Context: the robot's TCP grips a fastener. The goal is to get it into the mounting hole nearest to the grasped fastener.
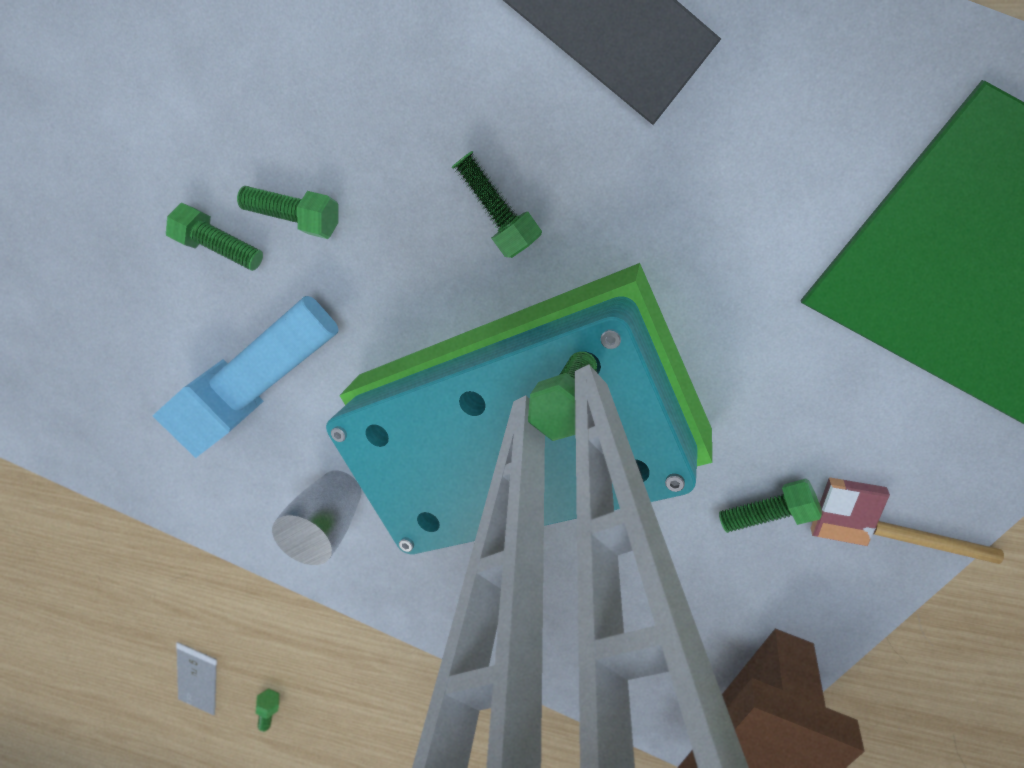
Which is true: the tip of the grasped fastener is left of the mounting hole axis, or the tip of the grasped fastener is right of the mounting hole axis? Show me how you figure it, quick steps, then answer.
Tip at (582, 364), mounting hole at (585, 365)
Gap along the axis ≈ 2.6 mm
Pushed straight in, it lands at (584, 360)
Its miss has a component of 2.7 px left
Scale that way ≈ 3.72 px/mm
Offset = 2.7 / 3.72 = 0.7 mm
So: Left

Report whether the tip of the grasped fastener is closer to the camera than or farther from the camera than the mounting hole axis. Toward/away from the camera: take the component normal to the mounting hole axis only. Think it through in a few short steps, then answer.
Tip at (582, 364), mounting hole at (585, 365)
Gap along the axis ≈ 2.6 mm
Pushed straight in, it lands at (584, 360)
Its miss has a component of 4.0 px closer to the camera
Scale that way ≈ 3.33 px/mm
Offset = 4.0 / 3.33 = 1.2 mm
So: Closer

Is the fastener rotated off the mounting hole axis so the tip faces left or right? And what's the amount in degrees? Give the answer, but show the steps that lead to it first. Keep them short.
Tip at (582, 364)
30 mm back along its center line: (555, 413)
If it were straight, that would be at (558, 418)
The difference has a component of 4.7 px left
At about 4.47 px/mm, that's 4.7 / 4.47 = 1.1 mm
Its rear end leans asin(1.1 / 30) = 2° that way, so its tip points right
So: 2° right

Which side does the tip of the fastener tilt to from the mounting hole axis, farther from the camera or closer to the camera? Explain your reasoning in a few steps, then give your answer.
If it were straight, the fastener would be seen about 26° from end-on
It's seen about 25° from end-on
Its rear end leans 26 - 25 = 1° closer to the camera, so its tip points farther from the camera
So: Farther
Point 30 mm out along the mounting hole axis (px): (561, 418)
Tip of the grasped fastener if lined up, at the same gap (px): (583, 369)
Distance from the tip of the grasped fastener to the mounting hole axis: 1.4 mm
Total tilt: 2°
